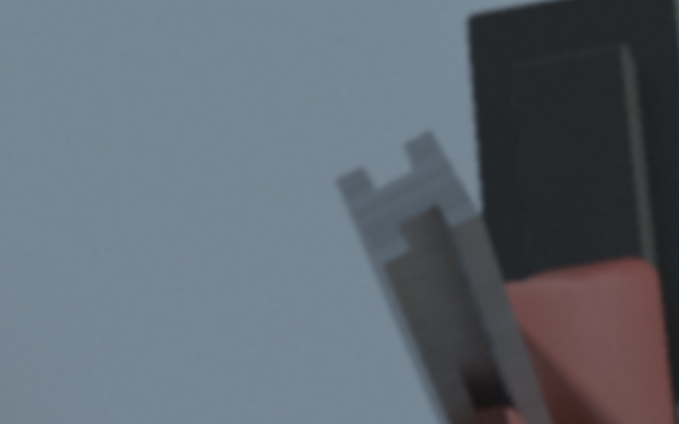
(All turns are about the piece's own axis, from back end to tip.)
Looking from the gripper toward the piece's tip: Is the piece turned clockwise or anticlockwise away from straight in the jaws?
clockwise
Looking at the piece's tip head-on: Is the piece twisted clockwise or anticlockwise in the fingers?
anticlockwise
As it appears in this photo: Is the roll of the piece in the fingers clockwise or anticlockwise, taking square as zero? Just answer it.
anticlockwise
